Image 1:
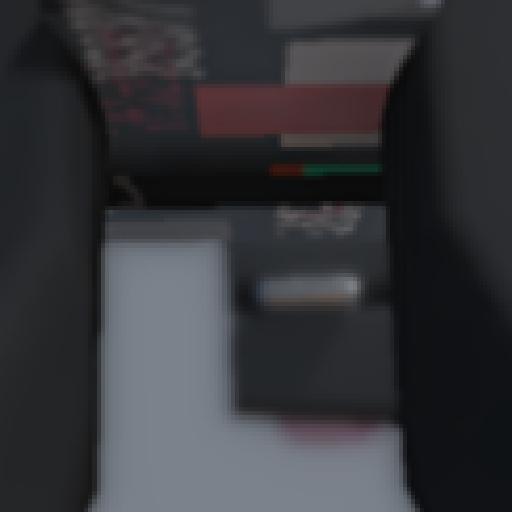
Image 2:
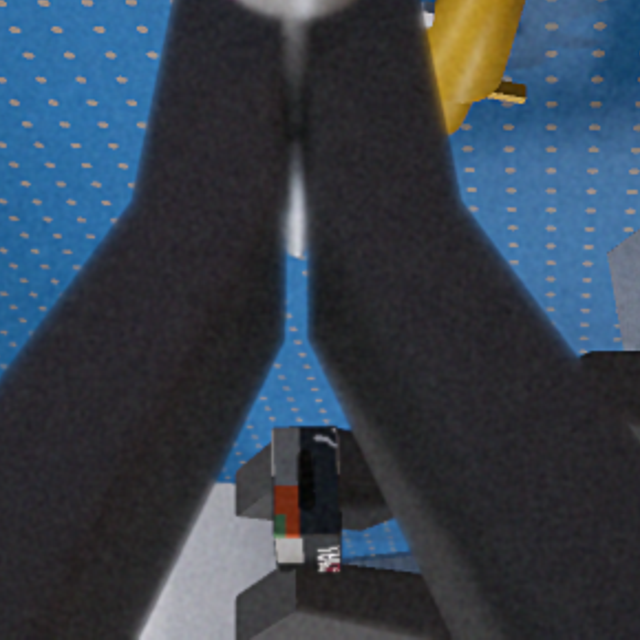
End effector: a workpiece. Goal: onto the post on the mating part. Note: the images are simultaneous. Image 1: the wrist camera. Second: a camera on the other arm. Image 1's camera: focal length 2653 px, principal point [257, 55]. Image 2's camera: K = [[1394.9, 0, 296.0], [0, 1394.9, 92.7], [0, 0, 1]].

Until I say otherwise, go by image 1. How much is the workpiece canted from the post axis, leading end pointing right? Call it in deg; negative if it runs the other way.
-2

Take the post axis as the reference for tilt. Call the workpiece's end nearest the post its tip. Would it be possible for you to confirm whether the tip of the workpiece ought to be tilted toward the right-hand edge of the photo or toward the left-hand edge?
It ought to be tilted toward the right-hand edge.

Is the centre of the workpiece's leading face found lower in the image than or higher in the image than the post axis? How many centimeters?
0.12 cm lower

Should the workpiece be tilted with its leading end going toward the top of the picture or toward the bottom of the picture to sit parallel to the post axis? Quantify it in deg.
1° down

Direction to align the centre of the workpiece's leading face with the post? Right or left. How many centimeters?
0.12 cm right

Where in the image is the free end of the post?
[306, 289]

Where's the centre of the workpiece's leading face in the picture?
[244, 152]

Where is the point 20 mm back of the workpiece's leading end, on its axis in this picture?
[243, 78]

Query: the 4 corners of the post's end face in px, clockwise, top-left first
[256, 281], [355, 276], [356, 297], [257, 302]

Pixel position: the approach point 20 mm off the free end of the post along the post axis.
[299, 256]

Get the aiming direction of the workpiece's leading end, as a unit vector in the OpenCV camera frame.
[0.00, 0.17, 0.99]

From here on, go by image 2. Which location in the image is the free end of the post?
[296, 216]

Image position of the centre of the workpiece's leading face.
[306, 479]

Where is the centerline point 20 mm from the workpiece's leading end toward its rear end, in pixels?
[308, 532]

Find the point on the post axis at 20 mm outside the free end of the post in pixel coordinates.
[296, 321]

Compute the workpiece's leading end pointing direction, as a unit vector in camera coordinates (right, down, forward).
[-0.02, -0.57, -0.82]

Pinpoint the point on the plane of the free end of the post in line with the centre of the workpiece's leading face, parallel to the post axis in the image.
[311, 201]

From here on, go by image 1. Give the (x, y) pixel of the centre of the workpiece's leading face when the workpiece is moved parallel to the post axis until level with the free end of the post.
[289, 306]

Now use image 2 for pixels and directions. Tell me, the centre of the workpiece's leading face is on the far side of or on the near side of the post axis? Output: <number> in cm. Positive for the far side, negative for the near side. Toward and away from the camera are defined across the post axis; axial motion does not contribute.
0.13
